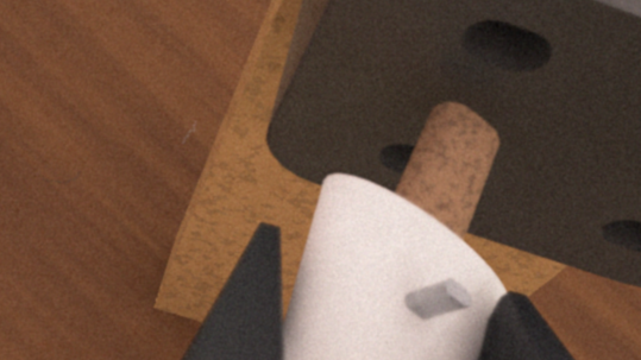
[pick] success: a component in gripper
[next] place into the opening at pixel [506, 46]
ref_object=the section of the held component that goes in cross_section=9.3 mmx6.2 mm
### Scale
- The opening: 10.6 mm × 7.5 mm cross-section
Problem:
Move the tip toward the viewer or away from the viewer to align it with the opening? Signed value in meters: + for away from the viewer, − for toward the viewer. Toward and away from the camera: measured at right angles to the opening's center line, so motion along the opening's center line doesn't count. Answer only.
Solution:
-0.0102

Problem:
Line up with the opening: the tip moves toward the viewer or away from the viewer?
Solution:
Toward

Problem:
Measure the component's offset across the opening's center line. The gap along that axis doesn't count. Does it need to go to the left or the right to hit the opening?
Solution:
right

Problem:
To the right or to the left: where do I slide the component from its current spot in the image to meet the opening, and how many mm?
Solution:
To the right, 3.8 mm
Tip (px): (465, 126)
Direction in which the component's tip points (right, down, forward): [0.39, -0.69, 0.62]
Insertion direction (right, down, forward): [0.18, -0.77, 0.61]
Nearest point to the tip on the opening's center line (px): (503, 77)

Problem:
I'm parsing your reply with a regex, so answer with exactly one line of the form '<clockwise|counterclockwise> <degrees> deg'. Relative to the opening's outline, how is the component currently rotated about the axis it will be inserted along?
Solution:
clockwise 16 deg

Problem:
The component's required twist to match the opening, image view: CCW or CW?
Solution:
CCW
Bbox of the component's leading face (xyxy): [433, 102, 498, 150]

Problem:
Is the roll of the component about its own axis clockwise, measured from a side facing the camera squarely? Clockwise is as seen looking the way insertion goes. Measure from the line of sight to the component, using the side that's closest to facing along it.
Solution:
Yes

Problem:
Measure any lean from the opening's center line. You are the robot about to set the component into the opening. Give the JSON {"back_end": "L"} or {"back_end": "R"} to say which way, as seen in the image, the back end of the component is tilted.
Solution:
{"back_end": "L"}

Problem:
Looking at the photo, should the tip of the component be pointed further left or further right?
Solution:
It should be pointed further left.
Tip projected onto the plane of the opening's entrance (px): (468, 97)

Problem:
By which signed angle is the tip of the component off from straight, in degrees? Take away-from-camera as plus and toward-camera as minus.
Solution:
+4°

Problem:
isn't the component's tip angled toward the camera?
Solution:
no
